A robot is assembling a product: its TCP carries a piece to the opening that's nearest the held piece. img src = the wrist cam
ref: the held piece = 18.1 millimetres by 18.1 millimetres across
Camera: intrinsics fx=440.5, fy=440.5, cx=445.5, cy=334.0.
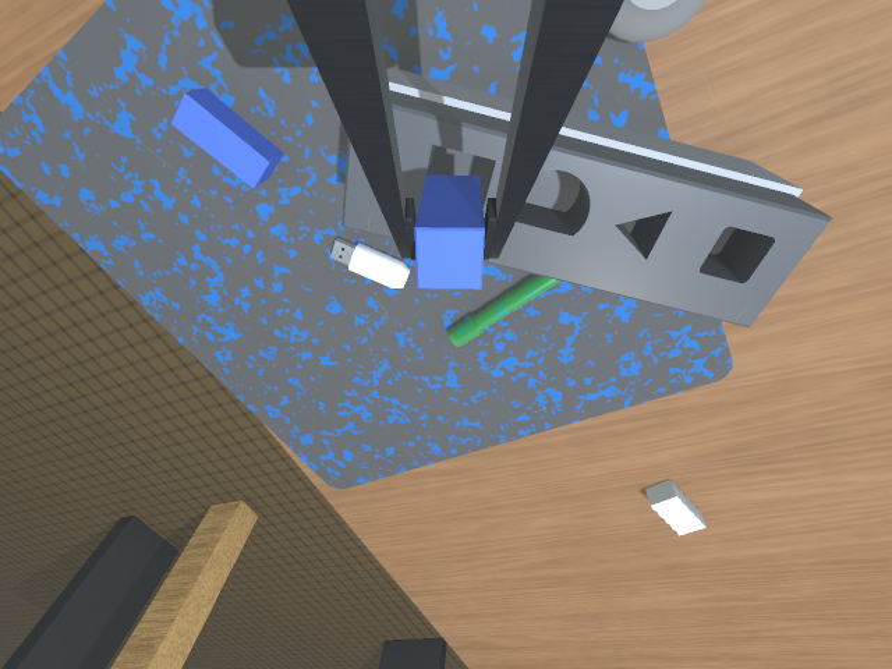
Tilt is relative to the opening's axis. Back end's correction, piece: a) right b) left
b

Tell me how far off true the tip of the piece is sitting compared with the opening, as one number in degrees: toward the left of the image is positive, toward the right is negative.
5°

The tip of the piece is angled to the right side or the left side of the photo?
It is angled to the left side.

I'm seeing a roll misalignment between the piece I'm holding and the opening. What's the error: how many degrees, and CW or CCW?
12° CCW

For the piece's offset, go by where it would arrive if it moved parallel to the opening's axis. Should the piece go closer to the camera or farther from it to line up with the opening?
Closer

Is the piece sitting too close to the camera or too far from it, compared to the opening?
Too far

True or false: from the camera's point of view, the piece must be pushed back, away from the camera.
False
